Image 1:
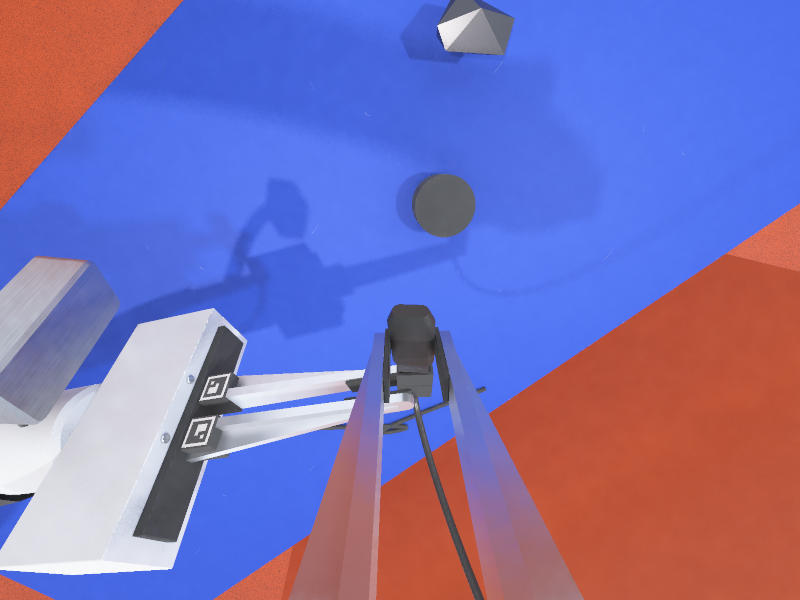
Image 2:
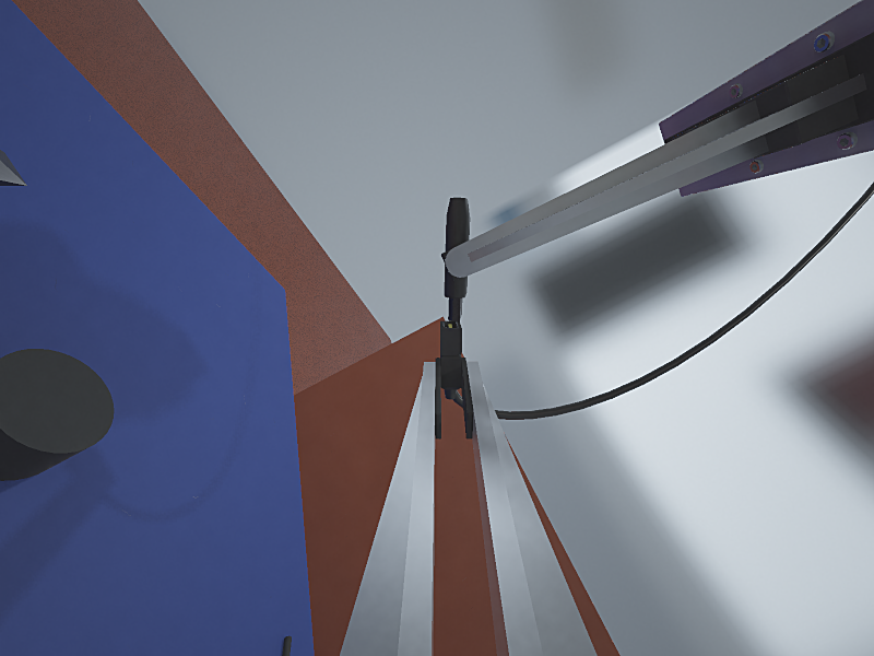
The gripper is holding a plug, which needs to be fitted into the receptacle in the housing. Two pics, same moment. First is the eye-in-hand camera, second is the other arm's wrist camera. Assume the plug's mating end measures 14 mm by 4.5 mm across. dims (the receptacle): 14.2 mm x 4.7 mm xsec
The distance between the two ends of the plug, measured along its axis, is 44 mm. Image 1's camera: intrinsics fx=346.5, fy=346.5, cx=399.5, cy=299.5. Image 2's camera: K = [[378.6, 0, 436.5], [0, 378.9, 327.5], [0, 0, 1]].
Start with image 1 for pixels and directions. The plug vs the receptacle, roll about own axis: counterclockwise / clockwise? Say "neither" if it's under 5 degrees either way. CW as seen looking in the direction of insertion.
Clockwise
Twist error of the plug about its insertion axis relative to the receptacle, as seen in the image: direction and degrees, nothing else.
clockwise 7°
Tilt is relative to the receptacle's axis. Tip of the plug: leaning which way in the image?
Right
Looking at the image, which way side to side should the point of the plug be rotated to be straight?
Left
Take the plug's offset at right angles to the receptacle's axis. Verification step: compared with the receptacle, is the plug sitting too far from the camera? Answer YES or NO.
NO
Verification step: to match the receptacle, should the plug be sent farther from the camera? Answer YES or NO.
YES
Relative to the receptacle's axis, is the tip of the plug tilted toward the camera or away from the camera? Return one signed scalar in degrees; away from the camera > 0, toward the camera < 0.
2
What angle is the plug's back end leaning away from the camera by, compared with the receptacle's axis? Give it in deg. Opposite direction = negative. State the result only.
-2
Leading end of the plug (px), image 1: [413, 368]
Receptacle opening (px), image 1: [414, 367]
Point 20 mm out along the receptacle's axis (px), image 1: [415, 343]
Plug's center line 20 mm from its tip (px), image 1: [412, 345]
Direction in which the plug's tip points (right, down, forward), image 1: [0.06, 0.64, 0.77]
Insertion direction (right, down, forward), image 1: [0.02, 0.67, 0.74]
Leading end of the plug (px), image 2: [455, 318]
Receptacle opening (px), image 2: [450, 324]
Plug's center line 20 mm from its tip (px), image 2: [456, 266]
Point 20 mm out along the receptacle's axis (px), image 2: [450, 272]
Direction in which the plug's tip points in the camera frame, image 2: [-0.02, 0.97, 0.22]
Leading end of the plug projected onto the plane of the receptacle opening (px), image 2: [455, 324]
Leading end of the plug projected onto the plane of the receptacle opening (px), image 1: [413, 371]
